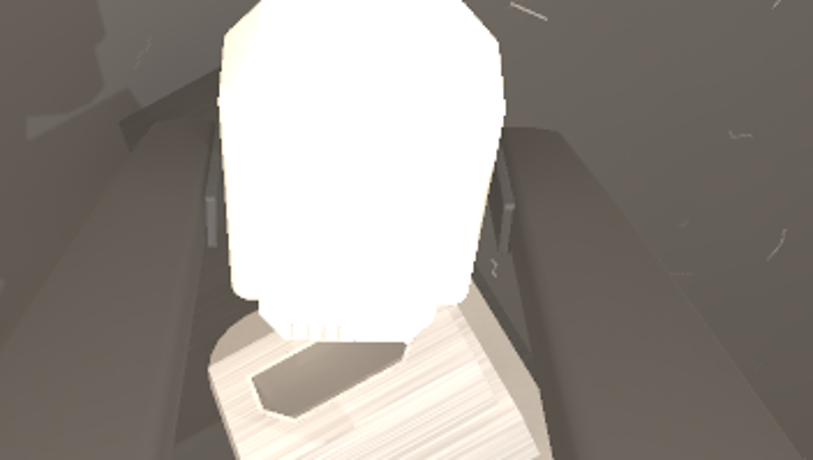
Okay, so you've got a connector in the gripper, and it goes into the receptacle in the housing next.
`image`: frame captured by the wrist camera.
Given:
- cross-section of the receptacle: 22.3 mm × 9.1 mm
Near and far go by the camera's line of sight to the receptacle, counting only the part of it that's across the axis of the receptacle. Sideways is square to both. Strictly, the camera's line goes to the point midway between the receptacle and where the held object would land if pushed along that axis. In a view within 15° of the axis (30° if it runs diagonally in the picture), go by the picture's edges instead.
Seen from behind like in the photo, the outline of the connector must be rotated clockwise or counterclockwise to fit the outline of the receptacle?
counterclockwise
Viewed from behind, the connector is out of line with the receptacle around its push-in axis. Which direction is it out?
Clockwise
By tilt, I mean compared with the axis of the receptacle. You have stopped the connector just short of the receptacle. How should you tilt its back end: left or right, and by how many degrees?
Left, 17°
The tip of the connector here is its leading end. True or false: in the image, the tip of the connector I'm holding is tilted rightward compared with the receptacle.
False
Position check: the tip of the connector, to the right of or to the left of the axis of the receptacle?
Right
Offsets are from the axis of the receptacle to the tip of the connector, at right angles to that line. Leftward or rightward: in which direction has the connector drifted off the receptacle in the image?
Rightward
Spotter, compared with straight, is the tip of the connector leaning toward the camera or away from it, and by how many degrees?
Away from the camera, 13°
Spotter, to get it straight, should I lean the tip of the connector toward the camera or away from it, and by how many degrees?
Toward the camera, 13°
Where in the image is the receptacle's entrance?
(336, 363)
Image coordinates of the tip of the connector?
(346, 311)
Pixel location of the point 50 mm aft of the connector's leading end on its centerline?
(363, 37)
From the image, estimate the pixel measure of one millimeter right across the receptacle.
7.7
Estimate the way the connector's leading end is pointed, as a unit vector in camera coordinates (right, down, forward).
[0.00, 0.64, 0.76]
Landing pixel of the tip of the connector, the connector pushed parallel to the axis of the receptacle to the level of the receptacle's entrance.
(368, 348)
